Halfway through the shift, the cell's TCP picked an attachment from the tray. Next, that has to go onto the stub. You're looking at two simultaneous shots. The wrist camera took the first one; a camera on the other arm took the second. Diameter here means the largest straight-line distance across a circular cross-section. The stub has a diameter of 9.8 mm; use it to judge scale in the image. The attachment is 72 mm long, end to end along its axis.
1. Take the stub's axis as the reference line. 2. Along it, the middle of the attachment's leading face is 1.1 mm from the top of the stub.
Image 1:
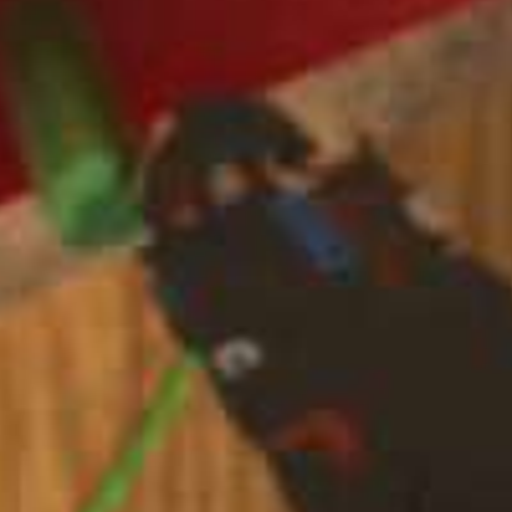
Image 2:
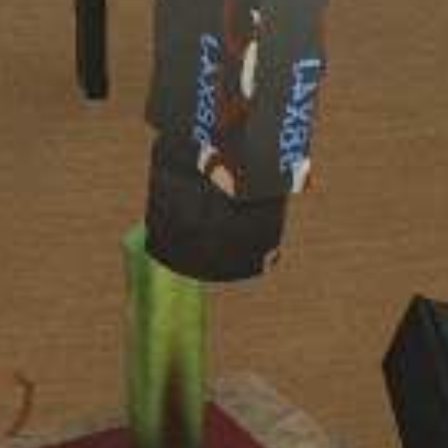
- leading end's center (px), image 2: [211, 246]
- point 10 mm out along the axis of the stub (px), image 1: [132, 280]
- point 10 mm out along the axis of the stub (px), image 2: [164, 146]
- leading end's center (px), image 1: [218, 169]
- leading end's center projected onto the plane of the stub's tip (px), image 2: [211, 255]
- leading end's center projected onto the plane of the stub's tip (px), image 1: [215, 163]
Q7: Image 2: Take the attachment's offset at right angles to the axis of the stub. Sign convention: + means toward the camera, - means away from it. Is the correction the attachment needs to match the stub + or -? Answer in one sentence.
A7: The correction is -.
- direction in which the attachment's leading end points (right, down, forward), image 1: [-0.44, -0.36, 0.82]
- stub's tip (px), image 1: [108, 216]
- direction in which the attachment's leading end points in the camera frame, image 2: [-0.07, 0.95, 0.31]
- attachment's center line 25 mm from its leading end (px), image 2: [235, 41]
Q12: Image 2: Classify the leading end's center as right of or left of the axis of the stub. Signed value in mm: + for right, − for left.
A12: 5
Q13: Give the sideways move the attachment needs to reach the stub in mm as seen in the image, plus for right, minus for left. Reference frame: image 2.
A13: -5 mm
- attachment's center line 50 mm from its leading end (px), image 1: [467, 481]
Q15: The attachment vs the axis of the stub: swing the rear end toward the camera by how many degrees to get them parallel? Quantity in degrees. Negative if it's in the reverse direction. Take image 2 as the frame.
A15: -4.7
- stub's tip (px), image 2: [164, 224]
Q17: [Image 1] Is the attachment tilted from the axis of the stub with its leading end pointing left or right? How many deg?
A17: left, 6.8°
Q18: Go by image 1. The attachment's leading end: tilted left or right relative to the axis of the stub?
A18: left
